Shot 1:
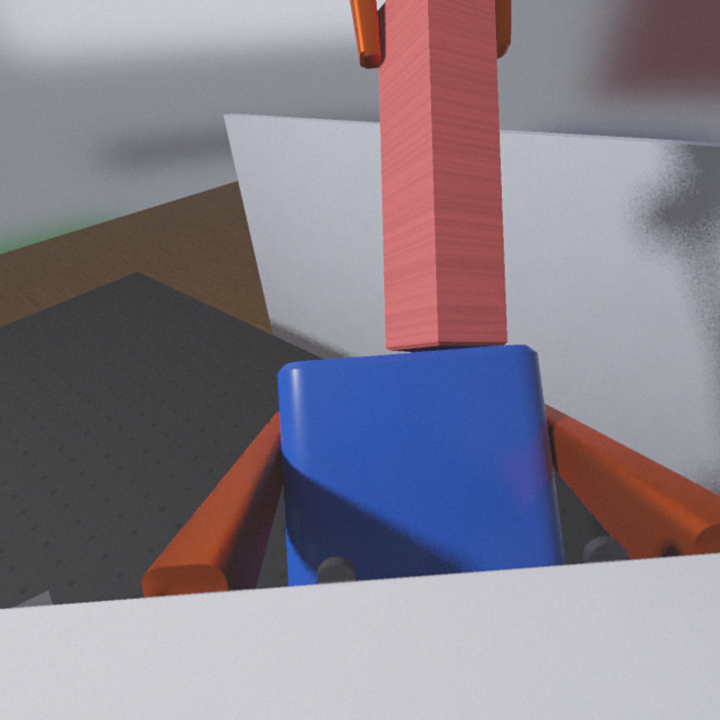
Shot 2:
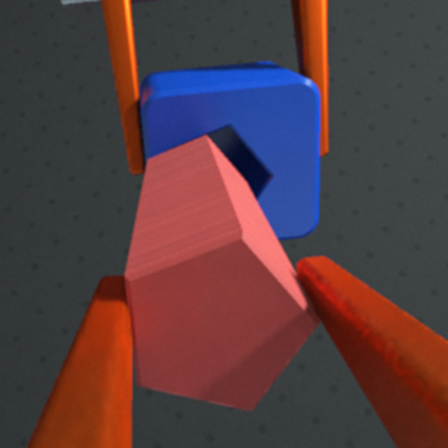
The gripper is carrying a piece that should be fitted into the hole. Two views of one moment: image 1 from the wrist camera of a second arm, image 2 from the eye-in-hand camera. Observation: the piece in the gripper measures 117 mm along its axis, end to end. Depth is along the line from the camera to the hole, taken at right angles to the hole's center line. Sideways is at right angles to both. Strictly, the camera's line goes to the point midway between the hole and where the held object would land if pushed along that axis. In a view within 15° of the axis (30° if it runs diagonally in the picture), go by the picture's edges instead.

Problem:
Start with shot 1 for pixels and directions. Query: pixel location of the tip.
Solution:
x=445, y=349

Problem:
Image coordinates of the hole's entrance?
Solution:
x=420, y=365

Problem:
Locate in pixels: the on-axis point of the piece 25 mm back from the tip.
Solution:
x=443, y=273

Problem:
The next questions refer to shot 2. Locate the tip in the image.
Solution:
x=192, y=185

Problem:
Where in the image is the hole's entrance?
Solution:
x=214, y=181

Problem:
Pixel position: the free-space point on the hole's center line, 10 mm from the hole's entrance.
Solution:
x=217, y=189

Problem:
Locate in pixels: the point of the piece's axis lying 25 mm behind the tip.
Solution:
x=195, y=202

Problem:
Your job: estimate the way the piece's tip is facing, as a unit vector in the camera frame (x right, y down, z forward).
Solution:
[0.05, -0.29, 0.96]

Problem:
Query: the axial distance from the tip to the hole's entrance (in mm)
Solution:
5

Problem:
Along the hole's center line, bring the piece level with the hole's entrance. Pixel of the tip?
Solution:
x=191, y=181

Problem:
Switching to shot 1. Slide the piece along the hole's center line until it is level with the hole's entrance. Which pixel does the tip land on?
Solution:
x=447, y=362

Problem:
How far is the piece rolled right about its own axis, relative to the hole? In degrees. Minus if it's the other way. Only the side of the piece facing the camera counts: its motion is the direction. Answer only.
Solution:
0.0

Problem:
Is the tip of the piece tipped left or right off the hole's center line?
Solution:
Left

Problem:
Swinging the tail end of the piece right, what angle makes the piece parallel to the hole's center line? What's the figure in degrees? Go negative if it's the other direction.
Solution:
-3.9

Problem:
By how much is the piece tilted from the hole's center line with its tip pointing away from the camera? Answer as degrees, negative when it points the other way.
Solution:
3.7

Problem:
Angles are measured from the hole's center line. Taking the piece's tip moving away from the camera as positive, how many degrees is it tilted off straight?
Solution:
3.7°

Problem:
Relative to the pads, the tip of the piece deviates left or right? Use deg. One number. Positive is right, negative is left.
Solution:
-3.2
